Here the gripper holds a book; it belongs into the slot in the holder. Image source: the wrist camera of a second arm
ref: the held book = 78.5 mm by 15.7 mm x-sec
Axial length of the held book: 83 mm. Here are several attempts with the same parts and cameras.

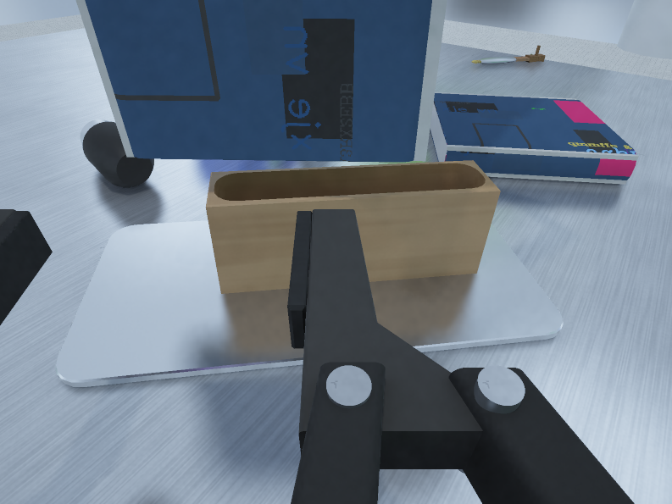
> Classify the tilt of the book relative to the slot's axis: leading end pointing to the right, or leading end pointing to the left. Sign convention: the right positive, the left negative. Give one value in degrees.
2
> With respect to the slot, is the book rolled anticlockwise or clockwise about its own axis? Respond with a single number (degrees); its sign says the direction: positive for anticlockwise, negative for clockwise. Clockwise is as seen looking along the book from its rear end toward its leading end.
-11
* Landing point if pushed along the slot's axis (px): (278, 184)

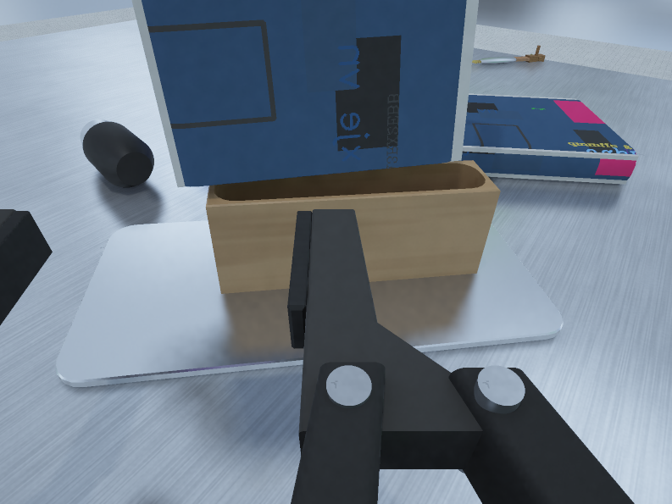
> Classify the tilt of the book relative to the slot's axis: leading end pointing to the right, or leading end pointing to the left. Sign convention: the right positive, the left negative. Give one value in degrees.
4
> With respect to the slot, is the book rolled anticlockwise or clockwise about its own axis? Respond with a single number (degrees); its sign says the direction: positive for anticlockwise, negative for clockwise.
0
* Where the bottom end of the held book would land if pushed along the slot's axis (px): (319, 180)

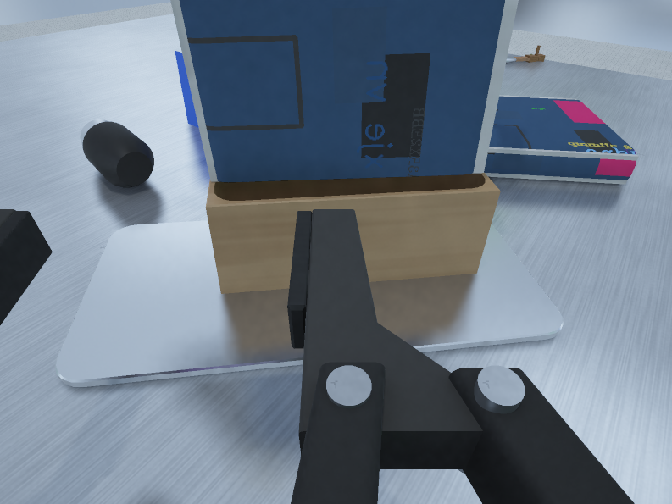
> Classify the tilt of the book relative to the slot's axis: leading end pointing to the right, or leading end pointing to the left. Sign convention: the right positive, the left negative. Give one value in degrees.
3
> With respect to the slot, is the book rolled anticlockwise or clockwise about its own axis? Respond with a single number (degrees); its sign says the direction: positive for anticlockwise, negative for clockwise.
-7
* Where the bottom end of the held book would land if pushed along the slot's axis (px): (344, 173)

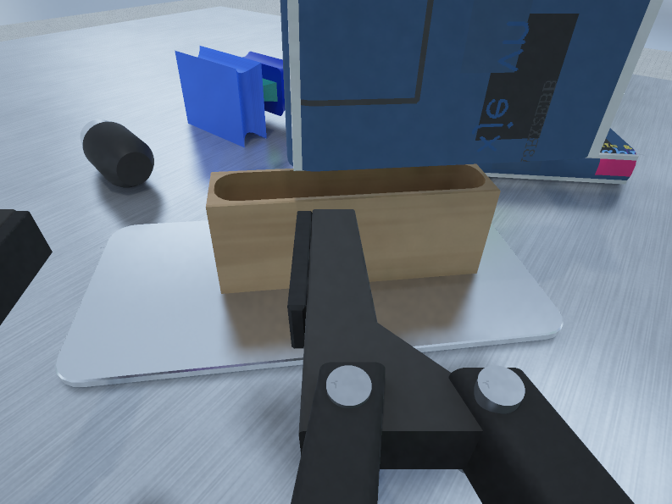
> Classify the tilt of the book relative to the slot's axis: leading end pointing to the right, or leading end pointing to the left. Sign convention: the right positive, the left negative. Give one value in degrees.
0
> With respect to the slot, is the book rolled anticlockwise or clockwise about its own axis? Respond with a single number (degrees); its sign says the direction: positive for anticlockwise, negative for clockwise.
0
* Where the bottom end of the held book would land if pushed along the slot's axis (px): (432, 199)

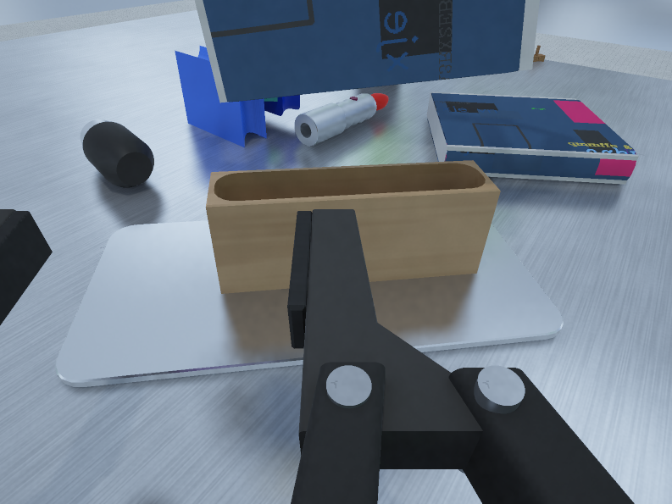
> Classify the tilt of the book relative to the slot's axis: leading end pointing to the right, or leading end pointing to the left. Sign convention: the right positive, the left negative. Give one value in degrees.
9
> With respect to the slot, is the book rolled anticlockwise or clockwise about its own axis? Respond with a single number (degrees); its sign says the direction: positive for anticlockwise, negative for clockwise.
-14
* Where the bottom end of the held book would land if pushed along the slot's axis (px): (360, 174)

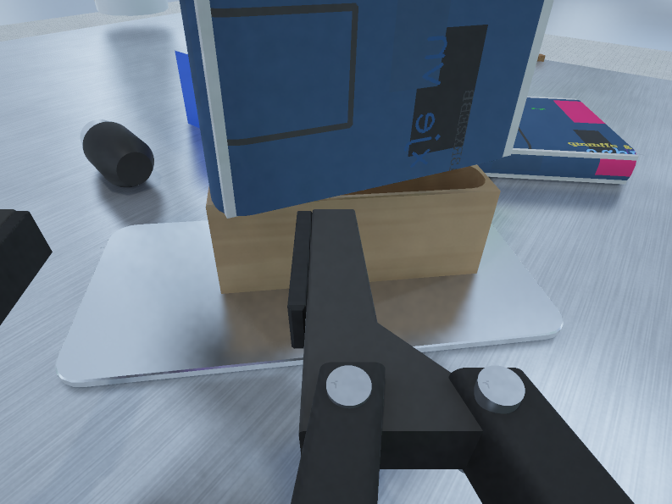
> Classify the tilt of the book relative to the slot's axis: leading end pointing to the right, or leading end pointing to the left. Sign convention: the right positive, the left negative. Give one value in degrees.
0
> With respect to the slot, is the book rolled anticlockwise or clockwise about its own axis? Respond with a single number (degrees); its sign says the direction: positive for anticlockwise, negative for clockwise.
18
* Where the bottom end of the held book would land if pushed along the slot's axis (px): (368, 211)

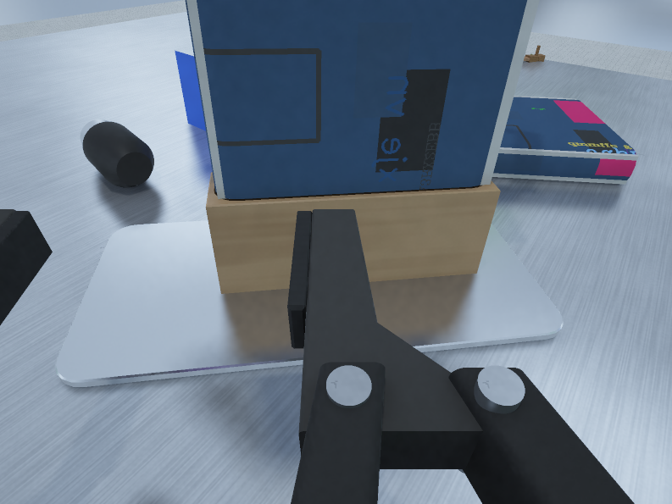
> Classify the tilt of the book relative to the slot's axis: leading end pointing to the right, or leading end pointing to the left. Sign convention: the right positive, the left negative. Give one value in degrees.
0
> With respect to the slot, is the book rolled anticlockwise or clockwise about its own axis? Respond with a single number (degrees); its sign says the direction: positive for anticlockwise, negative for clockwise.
0
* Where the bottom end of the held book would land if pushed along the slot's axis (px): (353, 180)

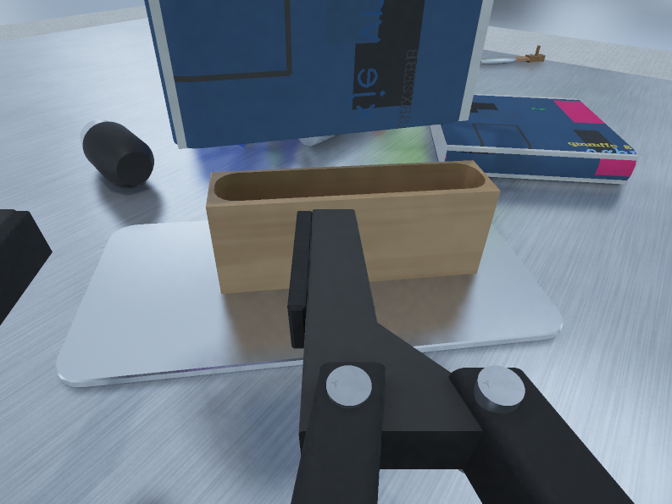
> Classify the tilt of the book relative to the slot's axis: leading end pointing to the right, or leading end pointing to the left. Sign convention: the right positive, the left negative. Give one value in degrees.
0
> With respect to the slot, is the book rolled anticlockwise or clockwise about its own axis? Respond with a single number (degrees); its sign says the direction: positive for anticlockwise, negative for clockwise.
9
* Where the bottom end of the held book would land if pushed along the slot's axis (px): (325, 180)
